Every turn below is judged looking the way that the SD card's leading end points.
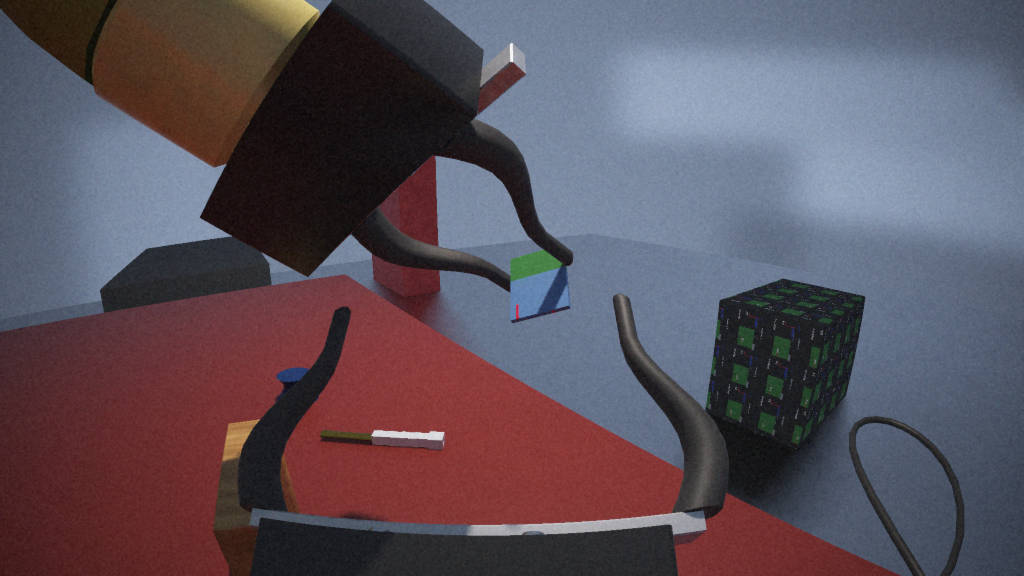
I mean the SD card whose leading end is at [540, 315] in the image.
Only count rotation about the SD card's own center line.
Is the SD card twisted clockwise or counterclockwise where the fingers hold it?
Counterclockwise

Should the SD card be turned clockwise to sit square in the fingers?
Yes
